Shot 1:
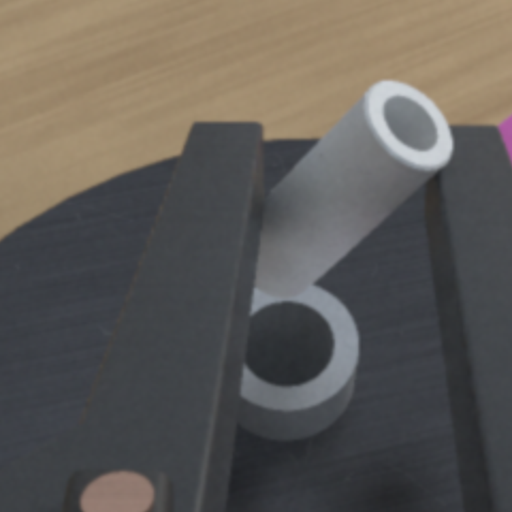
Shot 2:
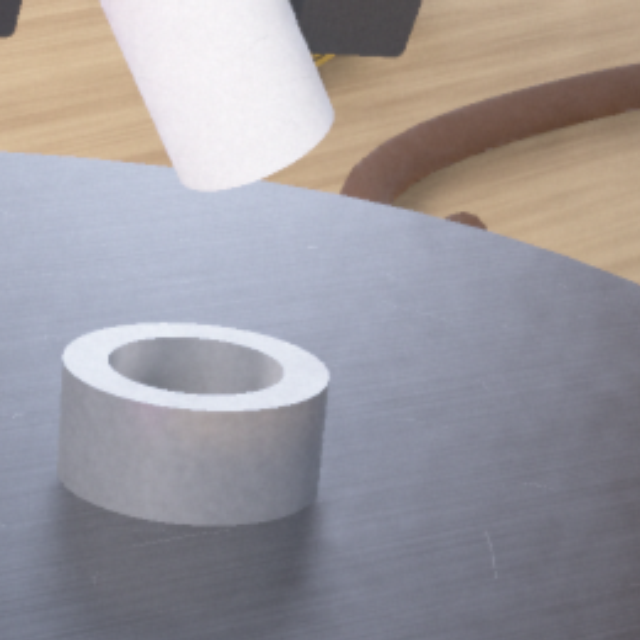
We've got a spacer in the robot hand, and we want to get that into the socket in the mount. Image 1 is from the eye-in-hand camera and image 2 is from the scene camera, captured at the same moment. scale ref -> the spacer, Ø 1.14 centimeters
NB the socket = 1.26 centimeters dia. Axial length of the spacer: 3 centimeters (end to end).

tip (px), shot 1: [273, 255]
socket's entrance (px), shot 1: [287, 342]
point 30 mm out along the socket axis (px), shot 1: [293, 207]
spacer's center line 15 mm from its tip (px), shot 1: [337, 193]
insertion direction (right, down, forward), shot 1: [-0.06, 0.70, 0.71]
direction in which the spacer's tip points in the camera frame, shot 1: [-0.53, 0.59, 0.61]
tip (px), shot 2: [255, 143]
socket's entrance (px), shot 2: [196, 365]
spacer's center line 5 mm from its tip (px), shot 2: [227, 78]
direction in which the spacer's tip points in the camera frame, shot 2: [0.37, 0.72, 0.58]
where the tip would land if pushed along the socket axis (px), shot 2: [236, 375]
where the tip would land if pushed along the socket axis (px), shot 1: [271, 325]
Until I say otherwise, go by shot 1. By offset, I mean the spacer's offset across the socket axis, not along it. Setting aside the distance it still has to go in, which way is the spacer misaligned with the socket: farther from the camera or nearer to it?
Farther
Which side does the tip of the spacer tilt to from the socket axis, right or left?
left
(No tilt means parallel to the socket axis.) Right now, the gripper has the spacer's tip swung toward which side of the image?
Left
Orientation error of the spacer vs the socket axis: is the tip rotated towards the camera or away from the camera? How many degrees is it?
0°
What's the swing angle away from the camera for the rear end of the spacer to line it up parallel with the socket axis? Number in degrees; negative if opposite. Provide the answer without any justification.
0
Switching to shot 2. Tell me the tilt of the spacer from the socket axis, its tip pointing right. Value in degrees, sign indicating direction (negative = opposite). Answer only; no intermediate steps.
26
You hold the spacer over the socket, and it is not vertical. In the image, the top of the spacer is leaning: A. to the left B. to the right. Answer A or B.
A
